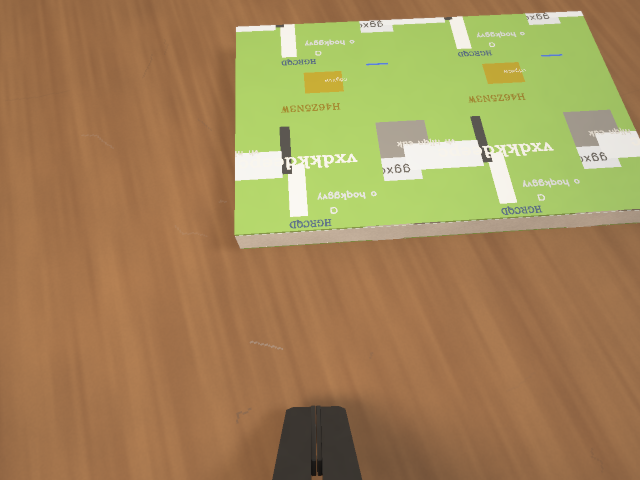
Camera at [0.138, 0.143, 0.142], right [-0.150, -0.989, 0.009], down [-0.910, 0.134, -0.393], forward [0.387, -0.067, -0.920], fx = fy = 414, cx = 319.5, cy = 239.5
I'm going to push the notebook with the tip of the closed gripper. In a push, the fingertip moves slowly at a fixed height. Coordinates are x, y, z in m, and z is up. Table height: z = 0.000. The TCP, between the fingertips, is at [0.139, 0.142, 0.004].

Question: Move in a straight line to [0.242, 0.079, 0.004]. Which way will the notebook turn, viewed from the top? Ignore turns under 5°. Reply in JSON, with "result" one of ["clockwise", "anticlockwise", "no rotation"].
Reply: {"result": "no rotation"}

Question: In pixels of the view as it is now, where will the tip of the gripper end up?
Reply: [431, 120]

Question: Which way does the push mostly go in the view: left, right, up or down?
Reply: up

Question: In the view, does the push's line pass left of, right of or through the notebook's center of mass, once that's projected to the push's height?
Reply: Through it
